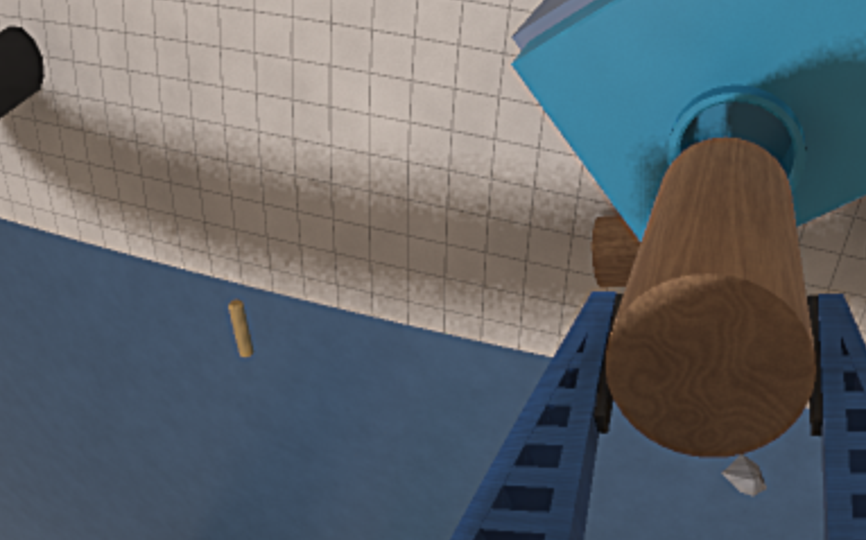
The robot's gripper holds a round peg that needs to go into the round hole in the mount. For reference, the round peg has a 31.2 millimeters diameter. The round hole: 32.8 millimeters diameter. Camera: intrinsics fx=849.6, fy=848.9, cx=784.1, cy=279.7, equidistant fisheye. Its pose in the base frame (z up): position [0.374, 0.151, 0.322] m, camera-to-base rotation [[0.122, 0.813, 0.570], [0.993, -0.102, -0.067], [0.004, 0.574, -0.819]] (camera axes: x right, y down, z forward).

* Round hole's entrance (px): (736, 156)
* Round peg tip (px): (725, 201)
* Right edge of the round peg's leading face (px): (791, 208)
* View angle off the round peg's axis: 18 degrees
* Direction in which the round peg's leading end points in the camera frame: [-0.04, -0.39, 0.92]
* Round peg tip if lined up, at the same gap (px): (728, 234)
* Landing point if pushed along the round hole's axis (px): (734, 127)
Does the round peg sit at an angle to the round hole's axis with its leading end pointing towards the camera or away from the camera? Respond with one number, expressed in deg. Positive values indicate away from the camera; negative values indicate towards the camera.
12
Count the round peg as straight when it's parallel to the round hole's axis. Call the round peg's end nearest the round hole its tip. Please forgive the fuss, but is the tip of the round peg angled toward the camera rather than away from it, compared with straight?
No
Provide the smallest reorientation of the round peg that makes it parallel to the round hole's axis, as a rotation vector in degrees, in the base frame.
[3, 11, 0]
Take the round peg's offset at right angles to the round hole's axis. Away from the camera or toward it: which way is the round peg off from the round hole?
toward
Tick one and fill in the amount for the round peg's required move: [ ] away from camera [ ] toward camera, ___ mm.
Away from camera, 9 mm
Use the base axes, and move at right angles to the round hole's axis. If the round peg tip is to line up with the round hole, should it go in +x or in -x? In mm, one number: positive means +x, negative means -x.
9
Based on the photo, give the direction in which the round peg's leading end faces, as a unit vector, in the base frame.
[0.20, -0.06, -0.98]
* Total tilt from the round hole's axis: 12 degrees
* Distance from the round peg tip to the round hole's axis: 9 mm
